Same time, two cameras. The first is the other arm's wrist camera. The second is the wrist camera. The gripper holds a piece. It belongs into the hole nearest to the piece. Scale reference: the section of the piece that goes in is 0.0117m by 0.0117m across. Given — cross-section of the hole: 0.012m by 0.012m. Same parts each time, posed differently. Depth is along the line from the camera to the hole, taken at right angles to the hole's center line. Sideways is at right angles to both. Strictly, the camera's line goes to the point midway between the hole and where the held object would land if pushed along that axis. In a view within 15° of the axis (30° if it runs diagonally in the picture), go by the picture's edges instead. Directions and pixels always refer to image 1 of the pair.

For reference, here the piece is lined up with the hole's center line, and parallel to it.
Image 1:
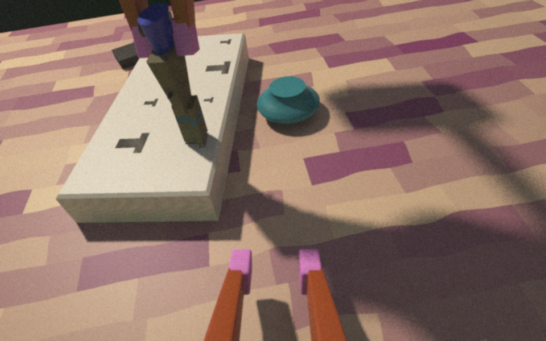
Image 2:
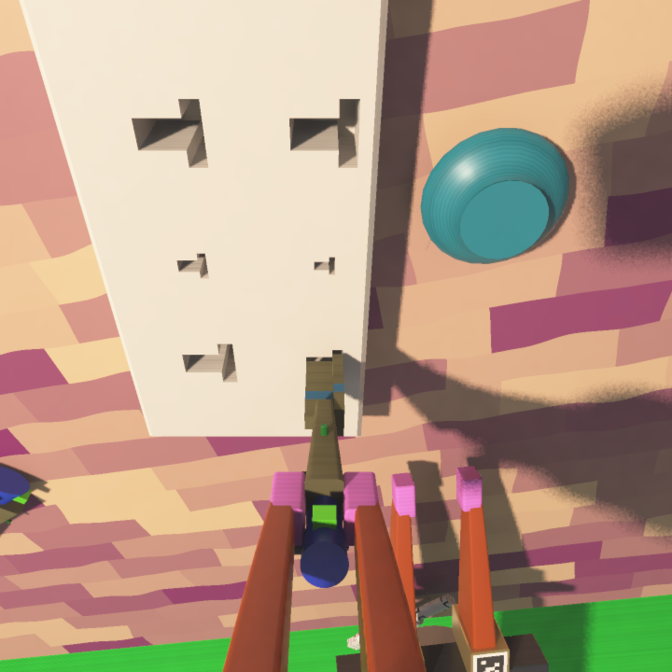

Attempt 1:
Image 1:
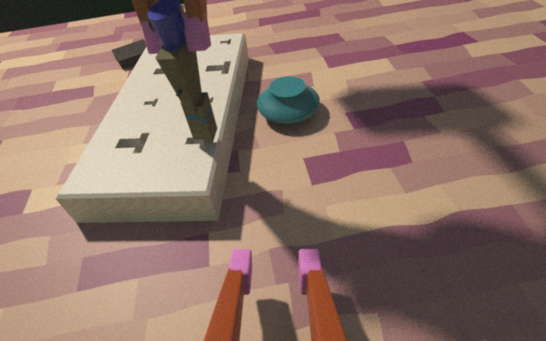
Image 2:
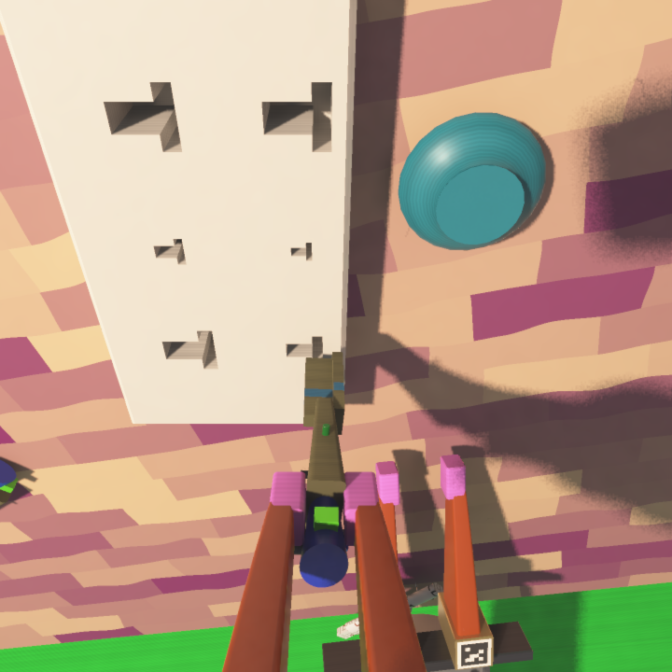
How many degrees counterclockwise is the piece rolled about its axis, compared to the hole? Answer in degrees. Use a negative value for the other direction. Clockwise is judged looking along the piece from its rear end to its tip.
-3

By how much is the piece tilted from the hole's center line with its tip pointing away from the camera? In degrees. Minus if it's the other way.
1

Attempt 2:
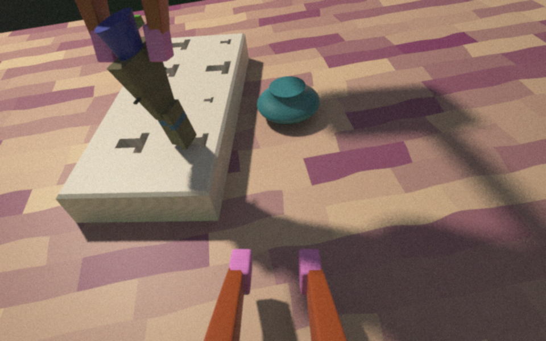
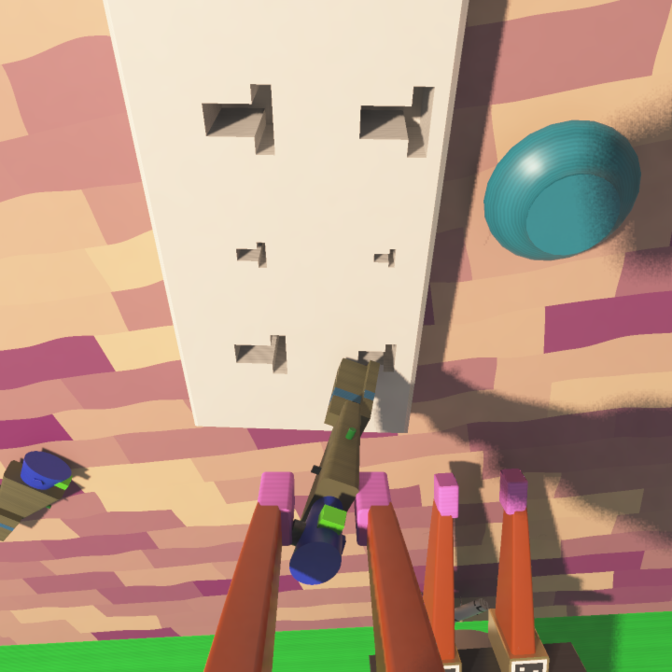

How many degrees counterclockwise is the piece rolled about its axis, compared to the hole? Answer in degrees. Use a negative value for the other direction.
-16

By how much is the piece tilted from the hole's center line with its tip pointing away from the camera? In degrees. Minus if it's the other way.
-4

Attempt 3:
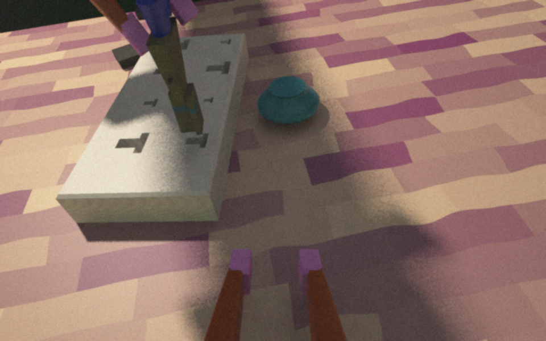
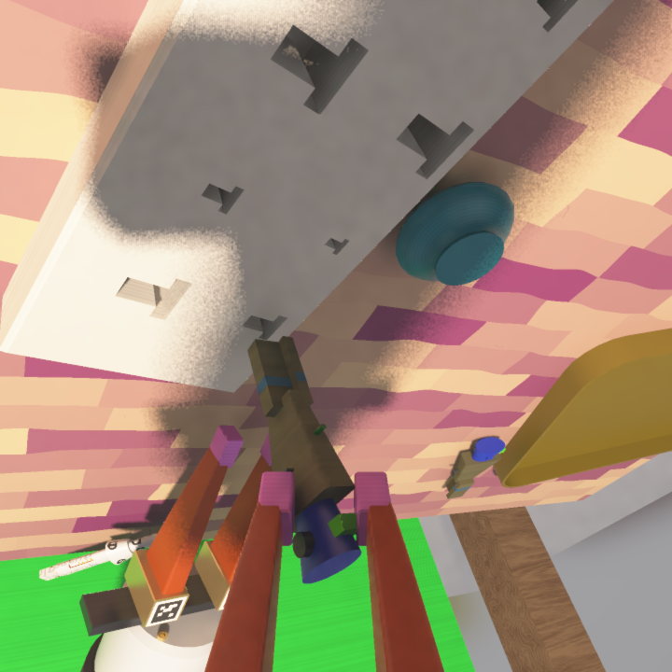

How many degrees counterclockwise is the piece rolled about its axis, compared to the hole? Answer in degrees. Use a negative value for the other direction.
7

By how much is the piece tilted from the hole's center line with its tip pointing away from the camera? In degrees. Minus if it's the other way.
0
